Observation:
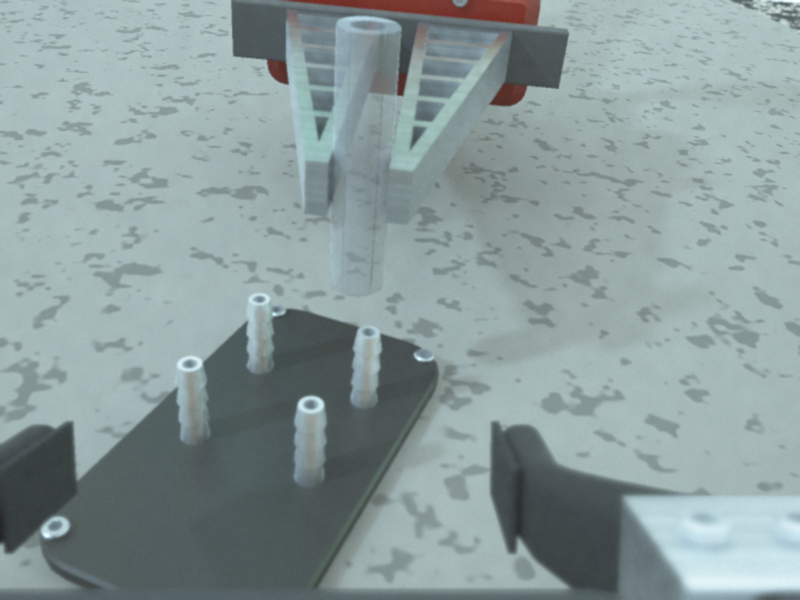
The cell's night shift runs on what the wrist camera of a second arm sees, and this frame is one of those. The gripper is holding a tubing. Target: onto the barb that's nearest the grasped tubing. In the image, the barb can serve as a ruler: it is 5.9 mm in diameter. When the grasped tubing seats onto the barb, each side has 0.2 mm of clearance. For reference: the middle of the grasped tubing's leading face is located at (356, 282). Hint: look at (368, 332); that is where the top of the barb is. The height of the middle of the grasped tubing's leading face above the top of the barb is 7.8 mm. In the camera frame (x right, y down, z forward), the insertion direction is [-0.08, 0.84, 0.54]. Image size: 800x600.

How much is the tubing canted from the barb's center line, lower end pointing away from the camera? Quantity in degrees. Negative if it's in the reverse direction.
1
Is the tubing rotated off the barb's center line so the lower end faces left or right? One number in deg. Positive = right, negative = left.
1
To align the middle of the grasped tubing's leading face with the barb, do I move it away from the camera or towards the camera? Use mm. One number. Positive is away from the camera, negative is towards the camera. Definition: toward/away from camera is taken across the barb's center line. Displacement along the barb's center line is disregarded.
-6.9
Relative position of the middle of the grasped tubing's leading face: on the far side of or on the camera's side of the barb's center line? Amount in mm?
Far side, 6.9 mm
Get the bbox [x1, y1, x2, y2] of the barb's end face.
[357, 325, 379, 338]
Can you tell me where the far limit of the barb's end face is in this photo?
(368, 325)
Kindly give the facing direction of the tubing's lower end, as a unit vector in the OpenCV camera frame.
[-0.07, 0.83, 0.55]
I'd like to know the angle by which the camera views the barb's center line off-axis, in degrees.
55°
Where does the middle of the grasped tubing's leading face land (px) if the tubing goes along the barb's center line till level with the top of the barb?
(354, 312)
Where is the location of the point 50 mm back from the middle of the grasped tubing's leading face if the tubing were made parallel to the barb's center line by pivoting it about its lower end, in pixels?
(370, 42)
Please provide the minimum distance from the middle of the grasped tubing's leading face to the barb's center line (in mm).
7.6 mm
